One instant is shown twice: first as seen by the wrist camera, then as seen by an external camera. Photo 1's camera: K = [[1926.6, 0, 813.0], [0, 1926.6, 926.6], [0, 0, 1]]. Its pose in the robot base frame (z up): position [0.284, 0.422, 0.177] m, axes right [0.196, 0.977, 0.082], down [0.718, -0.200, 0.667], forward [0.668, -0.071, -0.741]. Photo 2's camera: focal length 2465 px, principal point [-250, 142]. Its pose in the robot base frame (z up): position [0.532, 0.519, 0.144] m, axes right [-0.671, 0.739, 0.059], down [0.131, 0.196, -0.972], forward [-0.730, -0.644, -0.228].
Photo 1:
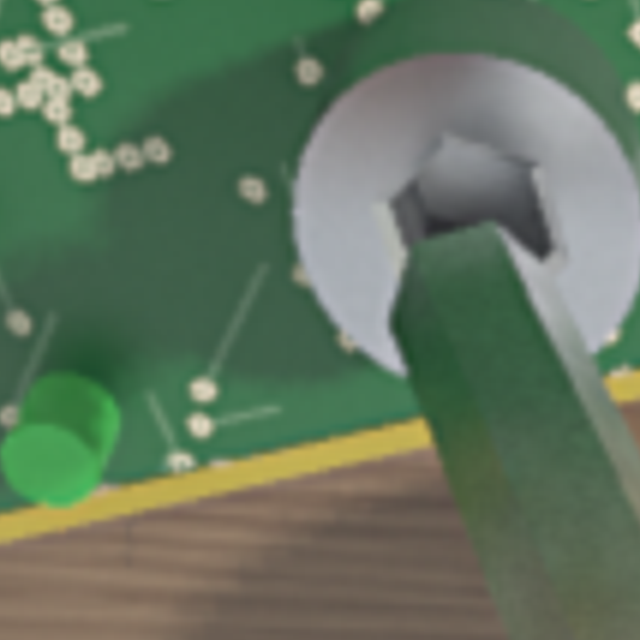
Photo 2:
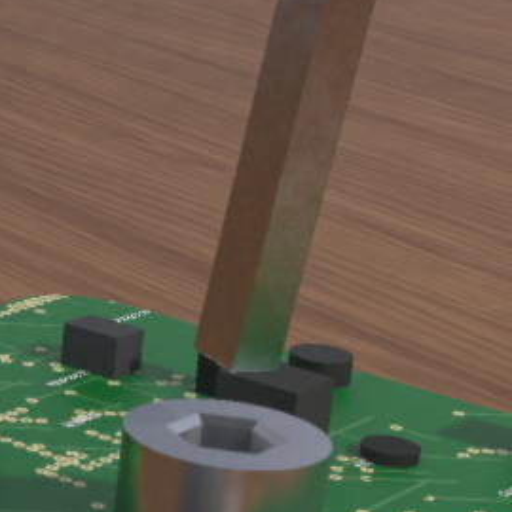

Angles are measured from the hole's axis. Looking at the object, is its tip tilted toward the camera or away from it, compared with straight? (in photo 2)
away
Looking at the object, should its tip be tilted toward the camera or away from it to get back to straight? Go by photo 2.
toward
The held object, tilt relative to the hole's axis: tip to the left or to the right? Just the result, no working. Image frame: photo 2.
Left
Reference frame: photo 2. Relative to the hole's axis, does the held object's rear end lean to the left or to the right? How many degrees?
Right, 7°
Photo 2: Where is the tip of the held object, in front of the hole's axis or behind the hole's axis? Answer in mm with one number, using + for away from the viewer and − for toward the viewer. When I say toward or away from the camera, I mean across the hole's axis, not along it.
0
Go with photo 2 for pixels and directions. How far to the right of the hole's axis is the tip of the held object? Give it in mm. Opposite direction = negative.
0
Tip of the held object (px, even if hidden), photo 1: [467, 294]
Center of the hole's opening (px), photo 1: [472, 233]
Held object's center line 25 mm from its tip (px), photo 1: [588, 566]
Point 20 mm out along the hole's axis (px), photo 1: [452, 389]
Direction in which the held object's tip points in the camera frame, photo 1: [-0.34, -0.72, 0.61]
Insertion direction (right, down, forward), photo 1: [-0.08, -0.67, 0.74]
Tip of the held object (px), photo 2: [237, 350]
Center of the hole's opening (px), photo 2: [226, 433]
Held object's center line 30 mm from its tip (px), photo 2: [305, 82]
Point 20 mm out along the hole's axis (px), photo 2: [248, 238]
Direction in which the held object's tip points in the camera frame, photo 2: [-0.11, 0.86, 0.50]
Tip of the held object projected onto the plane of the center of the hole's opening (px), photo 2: [228, 433]
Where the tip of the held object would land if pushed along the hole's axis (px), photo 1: [474, 232]
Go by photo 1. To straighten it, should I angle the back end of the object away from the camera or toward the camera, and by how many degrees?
Toward the camera, 4 degrees
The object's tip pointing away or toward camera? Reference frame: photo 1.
toward
